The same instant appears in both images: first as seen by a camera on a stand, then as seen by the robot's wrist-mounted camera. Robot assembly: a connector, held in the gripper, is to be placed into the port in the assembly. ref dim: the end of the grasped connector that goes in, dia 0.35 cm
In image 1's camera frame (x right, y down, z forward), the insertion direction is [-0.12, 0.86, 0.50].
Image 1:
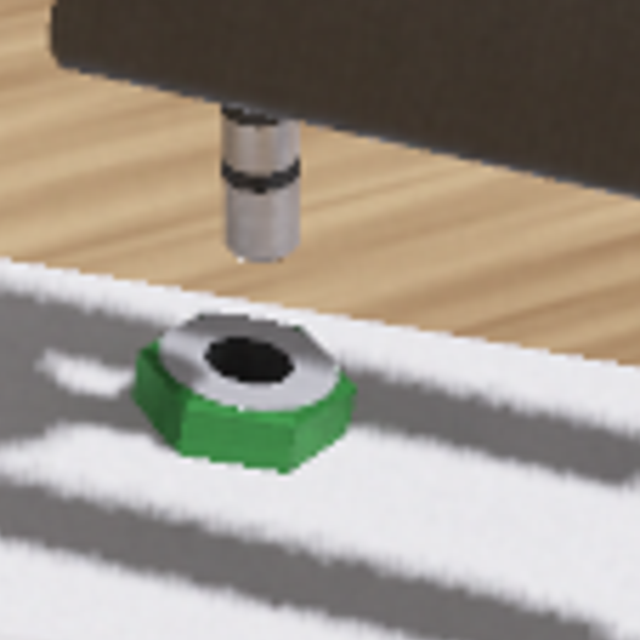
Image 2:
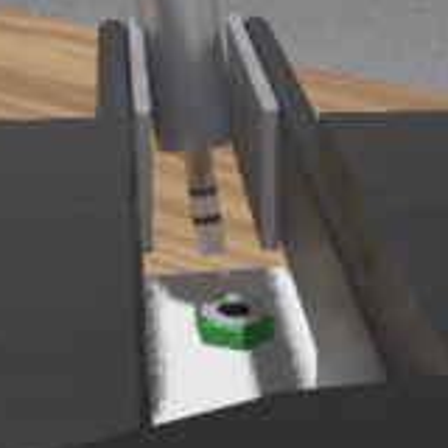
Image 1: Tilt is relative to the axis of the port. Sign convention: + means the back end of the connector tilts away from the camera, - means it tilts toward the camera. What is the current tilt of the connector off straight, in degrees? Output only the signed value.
-6
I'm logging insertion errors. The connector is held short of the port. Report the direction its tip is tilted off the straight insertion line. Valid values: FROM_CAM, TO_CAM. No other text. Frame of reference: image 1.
FROM_CAM
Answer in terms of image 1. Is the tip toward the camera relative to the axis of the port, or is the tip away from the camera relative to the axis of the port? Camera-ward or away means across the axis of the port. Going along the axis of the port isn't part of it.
toward
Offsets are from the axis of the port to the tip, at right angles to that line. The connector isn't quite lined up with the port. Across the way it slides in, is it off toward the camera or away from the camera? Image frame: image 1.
toward
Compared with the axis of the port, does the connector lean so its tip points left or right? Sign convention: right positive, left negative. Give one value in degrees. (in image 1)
9
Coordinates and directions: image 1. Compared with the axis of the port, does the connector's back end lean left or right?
left
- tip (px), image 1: (262, 248)
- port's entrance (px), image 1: (248, 361)
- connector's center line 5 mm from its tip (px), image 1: (260, 156)
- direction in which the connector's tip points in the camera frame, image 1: [0.06, 0.81, 0.58]
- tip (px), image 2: (211, 254)
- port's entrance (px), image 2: (233, 309)
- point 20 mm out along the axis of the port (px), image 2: (233, 158)
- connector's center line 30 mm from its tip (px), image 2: (177, 15)
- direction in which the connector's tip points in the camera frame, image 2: [0.15, 0.99, 0.05]
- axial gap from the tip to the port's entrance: 8 mm
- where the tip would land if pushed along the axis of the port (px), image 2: (212, 310)
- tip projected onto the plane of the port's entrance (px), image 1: (237, 390)
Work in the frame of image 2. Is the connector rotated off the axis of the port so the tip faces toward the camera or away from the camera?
toward
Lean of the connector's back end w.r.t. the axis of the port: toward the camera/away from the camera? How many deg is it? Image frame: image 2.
away, 8°
